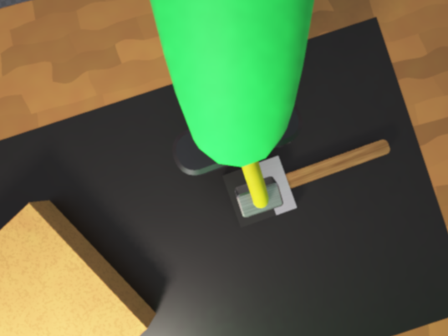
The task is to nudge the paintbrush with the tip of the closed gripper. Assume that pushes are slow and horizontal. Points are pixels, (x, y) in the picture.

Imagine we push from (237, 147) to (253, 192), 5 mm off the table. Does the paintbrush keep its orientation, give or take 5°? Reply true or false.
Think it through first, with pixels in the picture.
In the picture, it goes mostly down.
The center of mass is at (287, 181).
The push's line passes left of the center of mass.
Pushing down, left of the center of mass, turns it counterclockwise.
Answer: false
